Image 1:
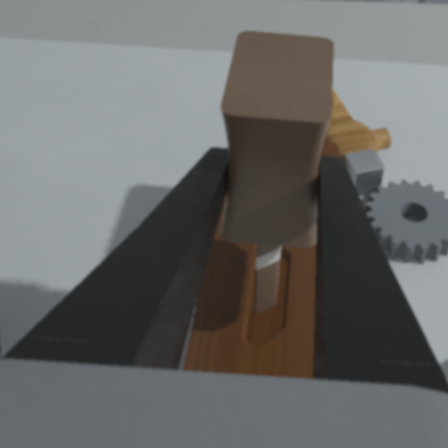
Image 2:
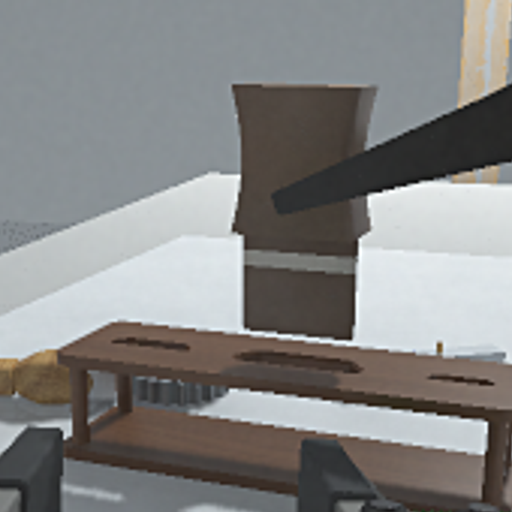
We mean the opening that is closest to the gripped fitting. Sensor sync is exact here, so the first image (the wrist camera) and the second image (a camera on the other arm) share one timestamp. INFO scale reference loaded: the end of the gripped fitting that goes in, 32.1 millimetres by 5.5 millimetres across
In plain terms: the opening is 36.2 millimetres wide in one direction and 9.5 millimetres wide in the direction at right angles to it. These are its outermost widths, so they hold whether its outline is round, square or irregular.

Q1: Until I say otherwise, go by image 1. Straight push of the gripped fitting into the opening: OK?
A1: Yes. It's lined up and straight, so push it straight in.
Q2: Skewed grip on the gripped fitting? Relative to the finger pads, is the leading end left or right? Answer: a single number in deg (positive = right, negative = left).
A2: 0
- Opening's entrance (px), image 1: [268, 288]
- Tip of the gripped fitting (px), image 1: [269, 269]
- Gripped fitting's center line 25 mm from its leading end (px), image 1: [273, 204]
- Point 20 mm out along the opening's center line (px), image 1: [271, 239]
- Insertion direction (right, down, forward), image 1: [-0.09, 0.81, 0.58]
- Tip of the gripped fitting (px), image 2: [299, 333]
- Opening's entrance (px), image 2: [299, 360]
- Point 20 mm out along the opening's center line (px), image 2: [300, 290]
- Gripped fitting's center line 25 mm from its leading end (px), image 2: [301, 243]
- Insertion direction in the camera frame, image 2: [-0.01, 0.95, 0.30]
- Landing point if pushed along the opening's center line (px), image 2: [299, 360]
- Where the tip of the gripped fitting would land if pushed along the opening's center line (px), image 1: [268, 288]
